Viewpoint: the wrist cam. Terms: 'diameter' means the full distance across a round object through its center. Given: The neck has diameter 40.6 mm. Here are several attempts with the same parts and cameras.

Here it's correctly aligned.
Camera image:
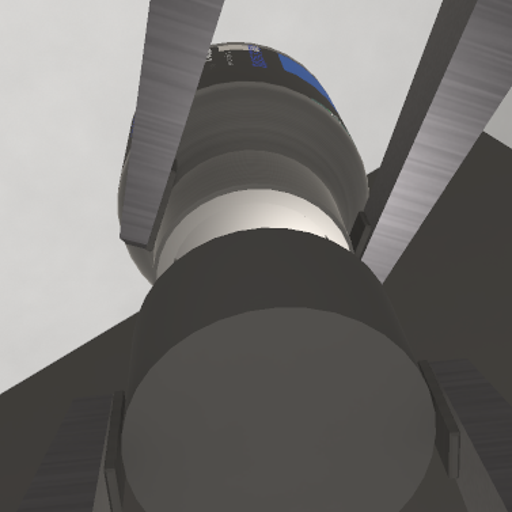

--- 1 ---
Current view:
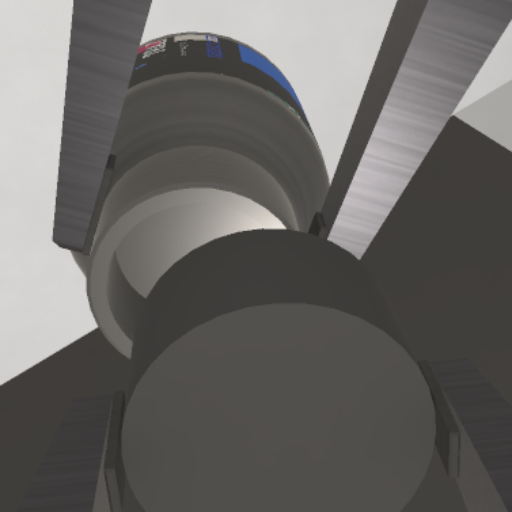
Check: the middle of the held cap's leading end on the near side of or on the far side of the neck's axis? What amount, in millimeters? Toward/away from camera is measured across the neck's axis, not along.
7 mm to the far side
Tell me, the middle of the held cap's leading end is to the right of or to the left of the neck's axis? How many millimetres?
11 mm right
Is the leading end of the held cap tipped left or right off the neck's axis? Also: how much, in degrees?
0°
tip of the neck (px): x=198, y=287
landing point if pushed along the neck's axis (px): x=260, y=313

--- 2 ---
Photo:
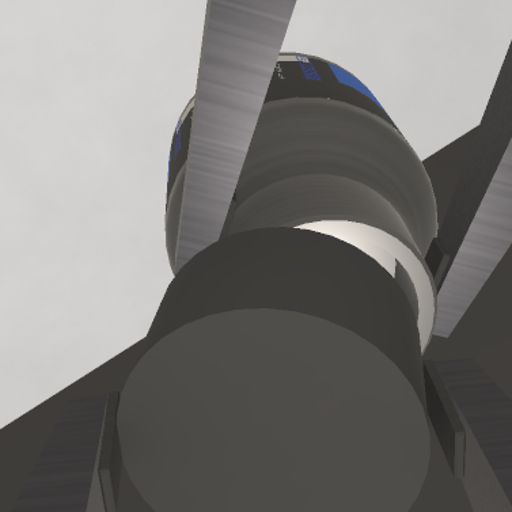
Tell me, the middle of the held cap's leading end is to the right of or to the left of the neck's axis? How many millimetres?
8 mm left
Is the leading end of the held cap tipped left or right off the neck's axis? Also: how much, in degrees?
11° right
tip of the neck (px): x=327, y=319
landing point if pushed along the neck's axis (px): x=282, y=325

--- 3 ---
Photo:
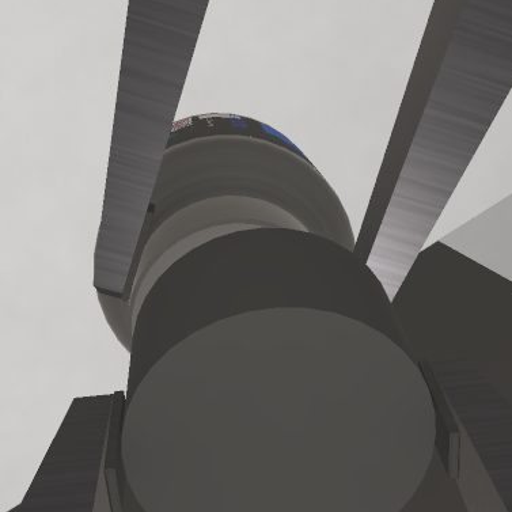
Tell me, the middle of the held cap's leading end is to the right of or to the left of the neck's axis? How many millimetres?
4 mm right
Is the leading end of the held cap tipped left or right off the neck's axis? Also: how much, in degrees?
3° right
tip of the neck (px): x=237, y=325
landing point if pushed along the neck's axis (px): x=259, y=322

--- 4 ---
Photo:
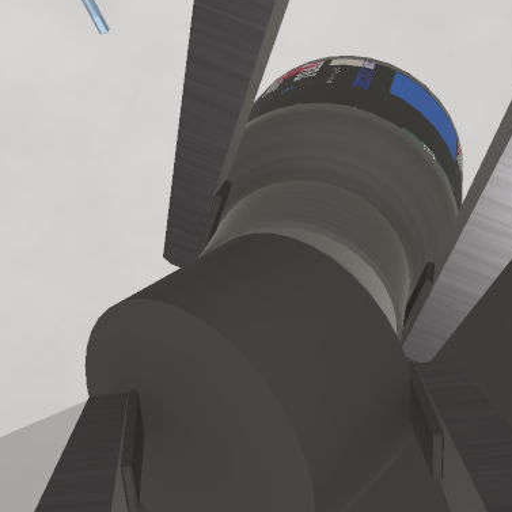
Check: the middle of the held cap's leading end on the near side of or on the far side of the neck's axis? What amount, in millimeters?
2 mm to the near side
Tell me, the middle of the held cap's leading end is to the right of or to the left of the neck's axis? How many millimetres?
3 mm right
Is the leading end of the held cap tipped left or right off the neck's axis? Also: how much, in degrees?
25° right
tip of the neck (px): x=289, y=324
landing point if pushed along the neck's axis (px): x=308, y=319

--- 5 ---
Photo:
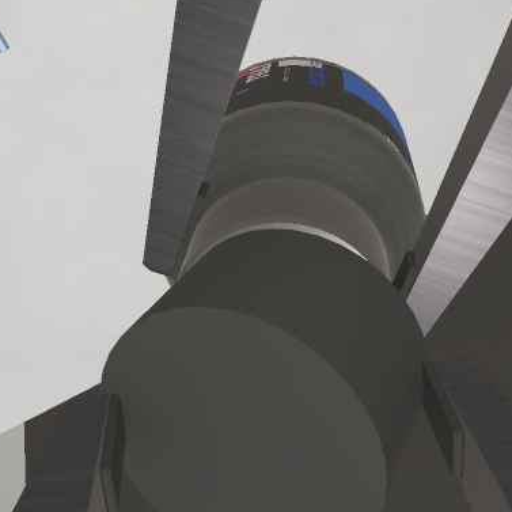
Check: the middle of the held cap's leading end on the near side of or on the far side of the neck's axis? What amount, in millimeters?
1 mm to the near side
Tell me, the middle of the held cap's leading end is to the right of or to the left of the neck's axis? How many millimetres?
3 mm right
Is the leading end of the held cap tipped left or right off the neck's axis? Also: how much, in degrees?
19° right
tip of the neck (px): x=281, y=321
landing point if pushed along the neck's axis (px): x=299, y=320

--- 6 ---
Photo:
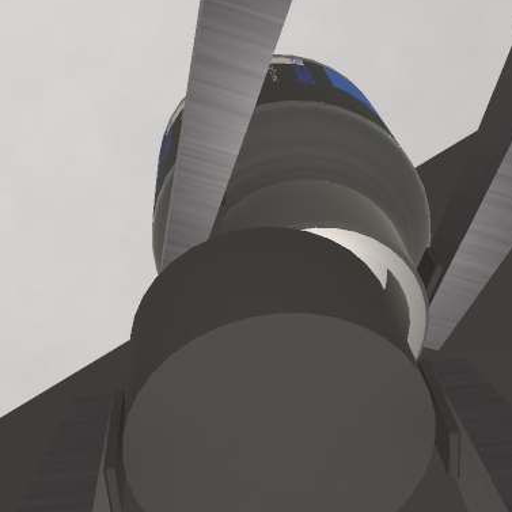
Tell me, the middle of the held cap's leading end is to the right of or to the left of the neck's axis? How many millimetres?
9 mm left
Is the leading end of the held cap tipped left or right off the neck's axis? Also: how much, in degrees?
1° left
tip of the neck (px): x=315, y=329
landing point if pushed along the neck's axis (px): x=262, y=336

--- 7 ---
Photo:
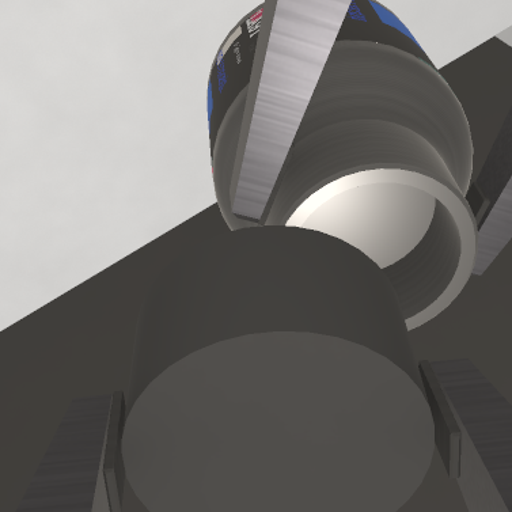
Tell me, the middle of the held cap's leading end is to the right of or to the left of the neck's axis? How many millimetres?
22 mm left
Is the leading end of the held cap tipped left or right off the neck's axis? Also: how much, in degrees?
3° right
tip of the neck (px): x=375, y=258
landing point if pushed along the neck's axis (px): x=260, y=270
